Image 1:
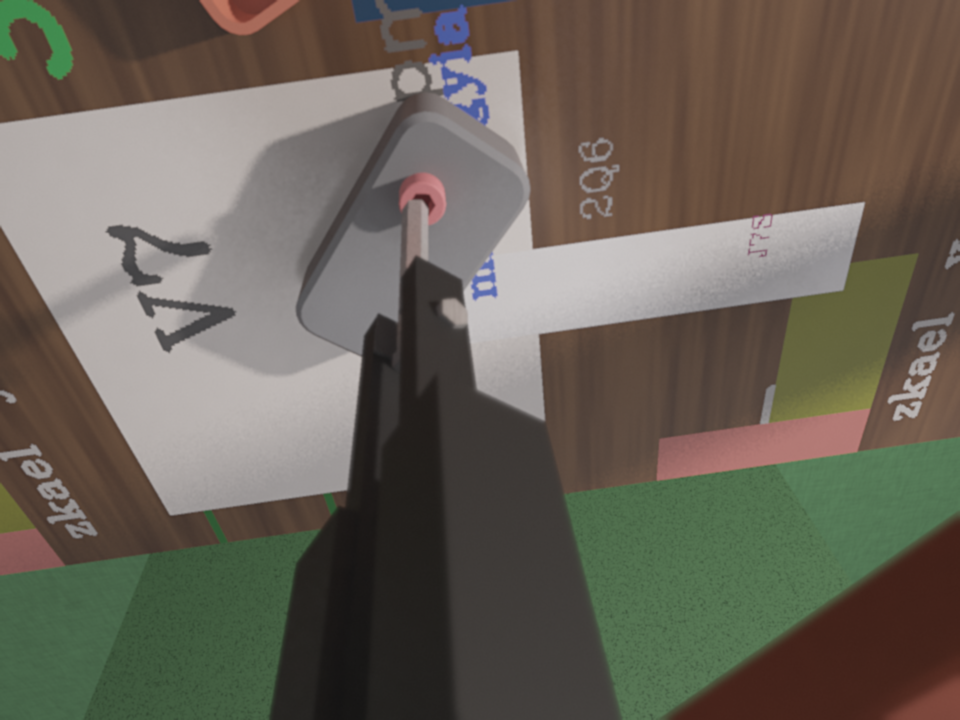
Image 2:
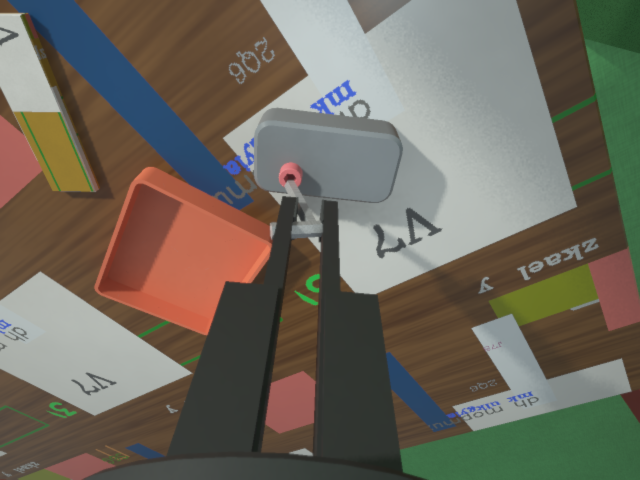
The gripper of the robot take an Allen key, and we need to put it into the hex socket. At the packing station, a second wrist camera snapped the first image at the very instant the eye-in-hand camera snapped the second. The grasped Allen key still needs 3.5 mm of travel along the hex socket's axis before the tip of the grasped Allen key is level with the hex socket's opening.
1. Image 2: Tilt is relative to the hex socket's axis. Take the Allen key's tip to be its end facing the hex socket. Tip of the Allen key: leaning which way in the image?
Left

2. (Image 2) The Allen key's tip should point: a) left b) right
b

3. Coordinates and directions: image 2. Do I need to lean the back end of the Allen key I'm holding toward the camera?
No.

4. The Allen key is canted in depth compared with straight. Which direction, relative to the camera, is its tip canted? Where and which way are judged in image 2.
Away from the camera

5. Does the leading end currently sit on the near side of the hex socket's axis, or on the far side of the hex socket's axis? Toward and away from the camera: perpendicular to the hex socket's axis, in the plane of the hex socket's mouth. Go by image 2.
Far side
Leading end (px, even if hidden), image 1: (415, 208)
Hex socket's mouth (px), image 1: (422, 204)
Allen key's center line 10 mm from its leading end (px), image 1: (414, 233)
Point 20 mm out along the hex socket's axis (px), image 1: (423, 236)
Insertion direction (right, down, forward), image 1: [-0.09, -0.58, 0.81]
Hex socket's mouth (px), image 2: (290, 179)
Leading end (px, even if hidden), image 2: (290, 185)
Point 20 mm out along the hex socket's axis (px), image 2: (286, 198)
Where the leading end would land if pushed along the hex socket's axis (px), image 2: (291, 182)
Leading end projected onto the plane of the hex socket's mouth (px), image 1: (415, 203)

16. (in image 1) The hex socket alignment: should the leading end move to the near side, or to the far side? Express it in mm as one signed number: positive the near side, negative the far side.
-0.5

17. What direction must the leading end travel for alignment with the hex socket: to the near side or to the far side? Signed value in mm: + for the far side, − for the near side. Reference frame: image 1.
0.5
